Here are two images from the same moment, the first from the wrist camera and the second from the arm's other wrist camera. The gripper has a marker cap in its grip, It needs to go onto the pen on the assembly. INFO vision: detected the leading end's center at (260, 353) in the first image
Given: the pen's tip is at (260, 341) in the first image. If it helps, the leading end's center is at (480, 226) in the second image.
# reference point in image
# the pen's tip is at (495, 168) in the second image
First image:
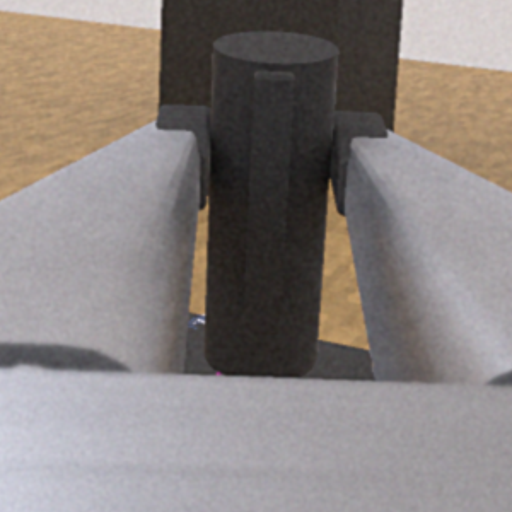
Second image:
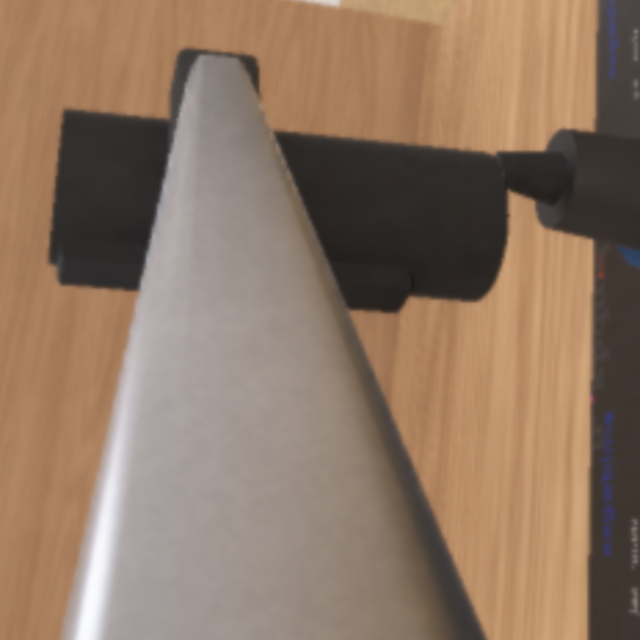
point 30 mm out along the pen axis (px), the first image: (269, 157)
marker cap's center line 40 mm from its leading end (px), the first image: (273, 96)
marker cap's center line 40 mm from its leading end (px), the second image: (121, 192)
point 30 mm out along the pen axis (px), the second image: (243, 124)
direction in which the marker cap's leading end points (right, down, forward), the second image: [0.99, 0.10, 0.11]
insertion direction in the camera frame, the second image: [0.98, 0.17, 0.05]
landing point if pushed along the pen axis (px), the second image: (502, 230)
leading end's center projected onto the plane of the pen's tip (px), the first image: (259, 369)

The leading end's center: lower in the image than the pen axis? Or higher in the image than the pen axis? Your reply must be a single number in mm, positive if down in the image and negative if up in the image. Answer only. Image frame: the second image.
+7

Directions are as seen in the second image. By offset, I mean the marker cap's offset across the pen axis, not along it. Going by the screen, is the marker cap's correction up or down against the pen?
The correction is up on the screen.

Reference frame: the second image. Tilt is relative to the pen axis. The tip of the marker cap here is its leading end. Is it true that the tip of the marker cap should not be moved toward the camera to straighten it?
No

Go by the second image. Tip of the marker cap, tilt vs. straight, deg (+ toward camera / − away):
-4°

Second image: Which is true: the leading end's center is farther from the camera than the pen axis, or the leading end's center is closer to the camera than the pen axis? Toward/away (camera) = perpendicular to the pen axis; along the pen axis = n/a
closer

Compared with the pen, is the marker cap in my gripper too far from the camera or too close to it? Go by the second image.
It's too close to the camera.

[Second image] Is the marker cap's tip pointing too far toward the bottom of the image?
No

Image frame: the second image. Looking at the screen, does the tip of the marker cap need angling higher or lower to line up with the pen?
Lower
